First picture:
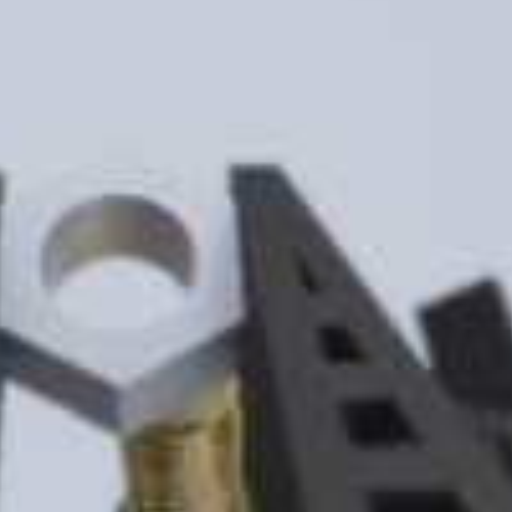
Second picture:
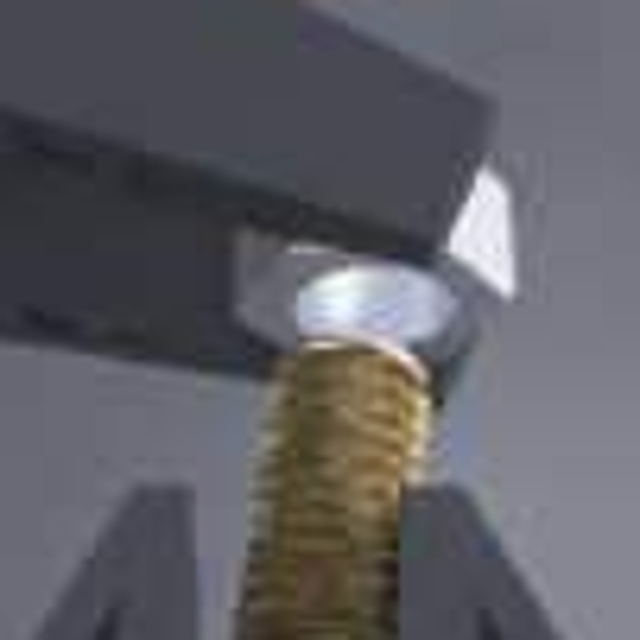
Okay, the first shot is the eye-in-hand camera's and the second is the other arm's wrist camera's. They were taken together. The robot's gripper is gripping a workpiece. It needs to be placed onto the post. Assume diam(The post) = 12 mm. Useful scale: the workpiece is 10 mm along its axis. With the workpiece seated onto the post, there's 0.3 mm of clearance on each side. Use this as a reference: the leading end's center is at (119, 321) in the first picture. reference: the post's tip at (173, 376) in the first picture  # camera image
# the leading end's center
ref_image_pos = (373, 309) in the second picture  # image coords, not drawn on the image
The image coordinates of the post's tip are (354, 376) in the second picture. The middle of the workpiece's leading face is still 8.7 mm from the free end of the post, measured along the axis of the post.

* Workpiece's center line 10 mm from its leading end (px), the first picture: (118, 261)
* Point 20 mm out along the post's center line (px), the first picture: (160, 233)
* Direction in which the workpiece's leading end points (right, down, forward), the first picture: [0.02, 0.56, 0.83]
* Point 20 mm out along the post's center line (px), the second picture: (386, 161)
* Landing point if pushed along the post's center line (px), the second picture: (359, 404)
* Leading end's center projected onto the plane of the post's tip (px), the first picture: (127, 378)
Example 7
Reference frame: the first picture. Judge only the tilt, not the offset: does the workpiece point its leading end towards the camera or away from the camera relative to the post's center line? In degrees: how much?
9 degrees away
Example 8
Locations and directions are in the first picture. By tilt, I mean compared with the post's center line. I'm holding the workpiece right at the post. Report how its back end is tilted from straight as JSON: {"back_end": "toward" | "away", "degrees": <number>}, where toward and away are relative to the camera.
{"back_end": "toward", "degrees": 9}
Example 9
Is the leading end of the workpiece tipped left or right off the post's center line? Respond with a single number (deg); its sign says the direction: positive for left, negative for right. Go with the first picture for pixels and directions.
+3
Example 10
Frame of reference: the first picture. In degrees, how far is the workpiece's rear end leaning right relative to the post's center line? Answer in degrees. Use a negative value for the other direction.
+3
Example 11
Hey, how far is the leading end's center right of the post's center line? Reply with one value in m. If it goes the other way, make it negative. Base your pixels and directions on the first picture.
-0.0042
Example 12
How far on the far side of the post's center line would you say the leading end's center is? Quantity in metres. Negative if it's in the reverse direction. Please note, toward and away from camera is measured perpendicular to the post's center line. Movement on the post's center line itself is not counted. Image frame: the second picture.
+0.0041
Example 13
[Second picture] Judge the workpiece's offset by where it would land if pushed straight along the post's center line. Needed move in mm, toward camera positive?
4.1 mm
